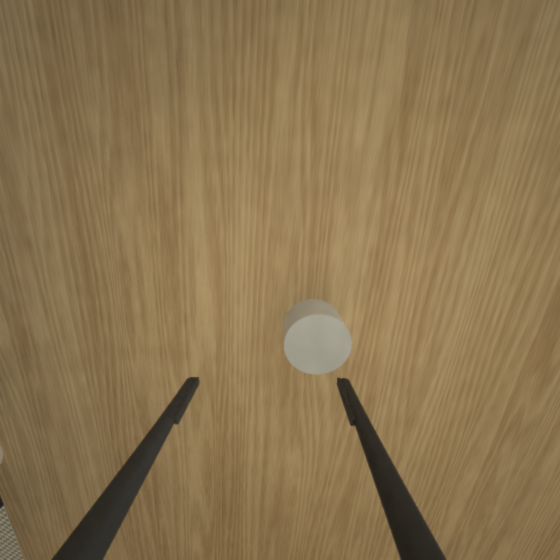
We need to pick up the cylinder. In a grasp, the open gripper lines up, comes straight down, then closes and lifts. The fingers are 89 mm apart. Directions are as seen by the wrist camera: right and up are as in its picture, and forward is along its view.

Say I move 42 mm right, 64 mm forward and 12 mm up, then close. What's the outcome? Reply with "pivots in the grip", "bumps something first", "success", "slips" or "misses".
success

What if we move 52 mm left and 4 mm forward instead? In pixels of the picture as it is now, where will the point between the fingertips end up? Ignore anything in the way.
(190, 377)

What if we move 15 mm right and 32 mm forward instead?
(288, 361)

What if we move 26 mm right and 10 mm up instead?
(307, 364)
